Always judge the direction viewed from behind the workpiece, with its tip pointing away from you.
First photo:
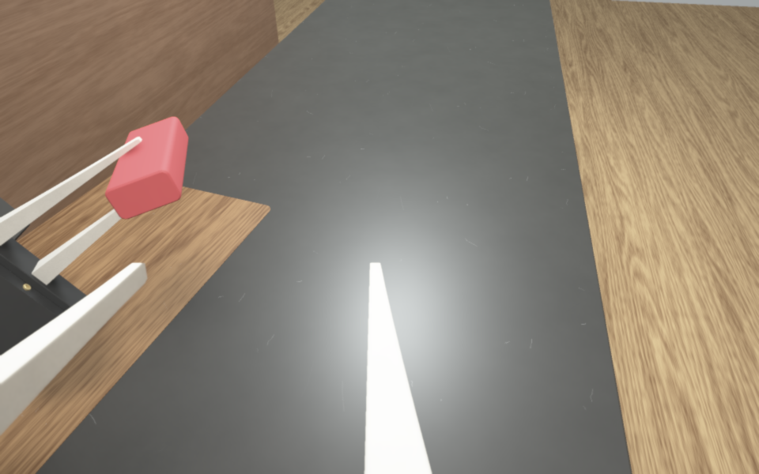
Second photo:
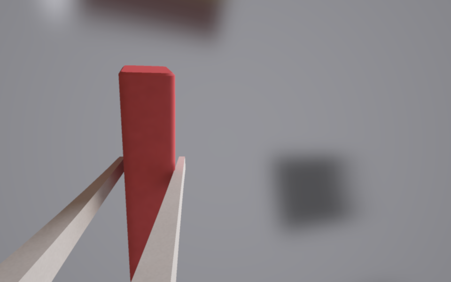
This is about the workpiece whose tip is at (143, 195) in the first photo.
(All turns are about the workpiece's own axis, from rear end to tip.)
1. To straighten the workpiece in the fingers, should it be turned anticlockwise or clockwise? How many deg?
14.9° clockwise

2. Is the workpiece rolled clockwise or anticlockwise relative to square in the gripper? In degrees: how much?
14.9° anticlockwise
